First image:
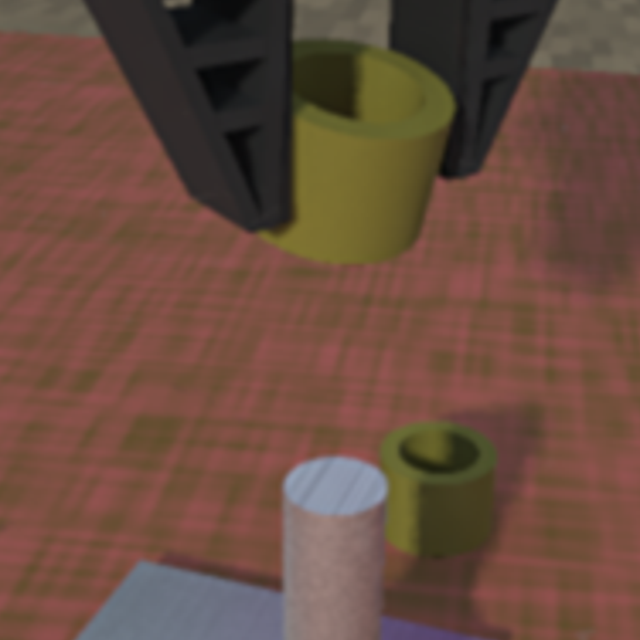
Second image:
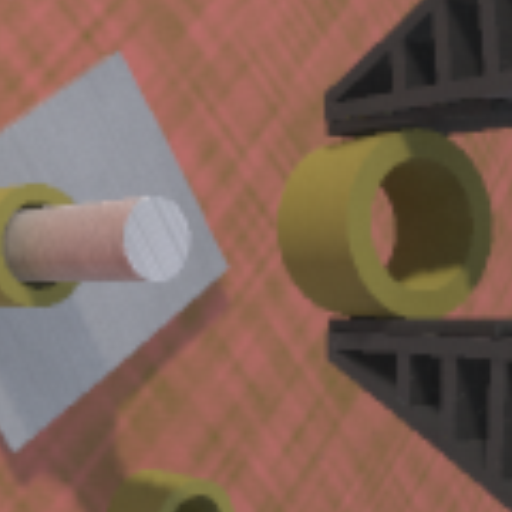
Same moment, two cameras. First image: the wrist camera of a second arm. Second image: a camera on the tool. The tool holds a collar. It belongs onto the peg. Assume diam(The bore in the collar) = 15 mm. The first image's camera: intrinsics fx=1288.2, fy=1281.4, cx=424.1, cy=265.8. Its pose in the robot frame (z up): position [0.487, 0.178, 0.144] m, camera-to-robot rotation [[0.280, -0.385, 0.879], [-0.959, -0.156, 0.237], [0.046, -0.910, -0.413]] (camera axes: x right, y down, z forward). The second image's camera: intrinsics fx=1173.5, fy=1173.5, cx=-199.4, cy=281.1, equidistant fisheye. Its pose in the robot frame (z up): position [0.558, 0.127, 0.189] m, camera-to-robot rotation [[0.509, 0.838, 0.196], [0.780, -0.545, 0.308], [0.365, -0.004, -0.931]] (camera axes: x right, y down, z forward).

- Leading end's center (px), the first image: [329, 210]
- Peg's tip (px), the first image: [336, 485]
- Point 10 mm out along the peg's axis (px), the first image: [337, 415]
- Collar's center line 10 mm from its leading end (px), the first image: [345, 134]
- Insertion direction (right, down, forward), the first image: [-0.05, 0.91, 0.41]
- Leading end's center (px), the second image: [347, 228]
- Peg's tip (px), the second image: [157, 238]
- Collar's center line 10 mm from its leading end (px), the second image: [393, 225]
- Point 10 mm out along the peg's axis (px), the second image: [201, 236]
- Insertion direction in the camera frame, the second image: [-0.37, 0.00, 0.93]
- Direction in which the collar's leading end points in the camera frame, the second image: [-0.12, -0.01, 0.99]
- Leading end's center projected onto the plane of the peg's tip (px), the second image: [168, 238]
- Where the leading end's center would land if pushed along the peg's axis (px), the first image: [324, 478]
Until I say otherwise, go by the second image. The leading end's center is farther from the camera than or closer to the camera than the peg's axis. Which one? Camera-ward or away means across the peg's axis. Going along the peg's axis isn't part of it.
Farther
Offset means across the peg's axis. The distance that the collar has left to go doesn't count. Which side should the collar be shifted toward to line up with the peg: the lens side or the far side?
the lens side
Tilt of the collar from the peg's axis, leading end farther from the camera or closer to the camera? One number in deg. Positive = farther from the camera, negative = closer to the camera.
15
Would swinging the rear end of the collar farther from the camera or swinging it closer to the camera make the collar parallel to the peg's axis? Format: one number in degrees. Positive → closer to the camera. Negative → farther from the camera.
-15
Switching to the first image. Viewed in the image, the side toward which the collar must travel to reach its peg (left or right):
Right
